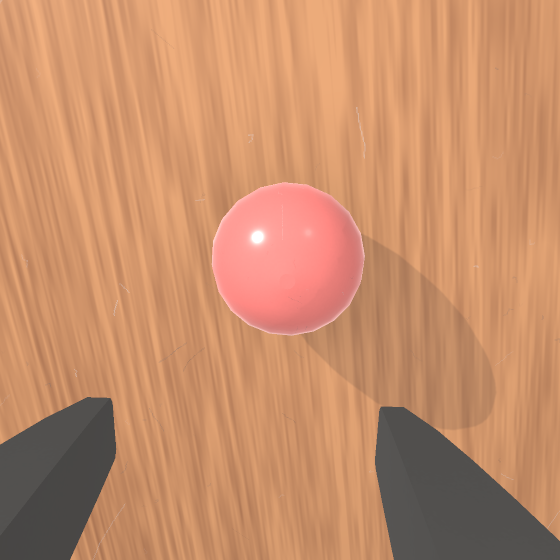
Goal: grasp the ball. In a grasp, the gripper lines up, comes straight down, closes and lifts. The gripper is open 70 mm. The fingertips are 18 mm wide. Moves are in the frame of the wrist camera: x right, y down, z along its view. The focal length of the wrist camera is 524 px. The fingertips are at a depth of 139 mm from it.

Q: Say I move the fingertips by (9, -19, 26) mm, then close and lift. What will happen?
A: The fingers miss it, and close on air.

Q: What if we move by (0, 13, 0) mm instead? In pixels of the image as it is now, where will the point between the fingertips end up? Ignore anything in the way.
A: (245, 480)

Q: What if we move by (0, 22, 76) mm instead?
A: (257, 429)

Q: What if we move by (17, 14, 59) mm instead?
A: (301, 423)

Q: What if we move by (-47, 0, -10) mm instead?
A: (53, 442)

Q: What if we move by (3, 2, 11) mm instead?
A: (257, 425)

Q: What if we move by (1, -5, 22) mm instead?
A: (252, 393)

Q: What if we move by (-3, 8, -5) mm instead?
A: (233, 467)
